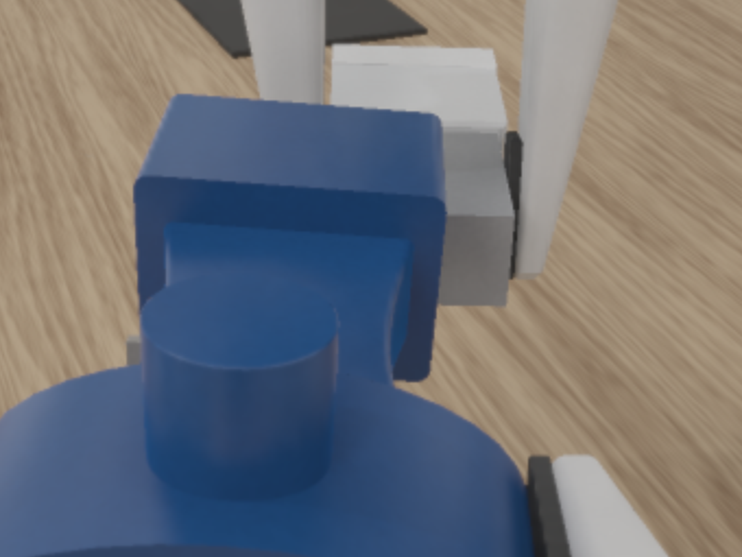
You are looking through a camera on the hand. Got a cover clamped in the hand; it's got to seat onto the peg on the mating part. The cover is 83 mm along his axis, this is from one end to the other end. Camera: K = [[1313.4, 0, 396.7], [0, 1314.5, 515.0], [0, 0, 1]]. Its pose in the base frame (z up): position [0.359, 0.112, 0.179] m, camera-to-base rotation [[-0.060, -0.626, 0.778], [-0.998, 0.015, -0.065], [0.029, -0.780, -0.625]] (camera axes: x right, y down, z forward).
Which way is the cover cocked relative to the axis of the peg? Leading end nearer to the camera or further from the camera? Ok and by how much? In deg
0°
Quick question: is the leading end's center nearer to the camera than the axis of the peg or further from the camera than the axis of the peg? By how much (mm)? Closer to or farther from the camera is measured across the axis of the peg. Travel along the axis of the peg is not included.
10 mm nearer
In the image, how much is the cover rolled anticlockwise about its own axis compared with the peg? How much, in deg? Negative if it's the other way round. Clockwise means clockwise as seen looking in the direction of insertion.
-2
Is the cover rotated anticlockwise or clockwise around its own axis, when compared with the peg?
clockwise
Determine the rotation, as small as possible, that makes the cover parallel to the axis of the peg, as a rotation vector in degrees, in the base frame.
[0, 0, 1]
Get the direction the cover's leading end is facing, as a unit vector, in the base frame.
[1.00, -0.07, -0.03]
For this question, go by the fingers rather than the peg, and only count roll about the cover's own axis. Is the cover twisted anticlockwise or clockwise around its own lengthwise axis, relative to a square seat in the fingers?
clockwise
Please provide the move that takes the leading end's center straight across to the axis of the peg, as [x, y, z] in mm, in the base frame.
[-1.0, -14.4, -10.0]
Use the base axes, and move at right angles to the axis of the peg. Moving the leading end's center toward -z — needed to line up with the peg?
yes
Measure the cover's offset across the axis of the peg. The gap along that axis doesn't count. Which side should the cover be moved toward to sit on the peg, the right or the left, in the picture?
right
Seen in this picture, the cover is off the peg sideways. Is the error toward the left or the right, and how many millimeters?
Toward the left, 14 mm
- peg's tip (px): (422, 260)
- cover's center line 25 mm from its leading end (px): (287, 290)
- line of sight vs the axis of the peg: 26°
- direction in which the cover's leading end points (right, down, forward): [0.01, -0.60, 0.80]
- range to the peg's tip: 16.6 cm
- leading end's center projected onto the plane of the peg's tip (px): (304, 181)
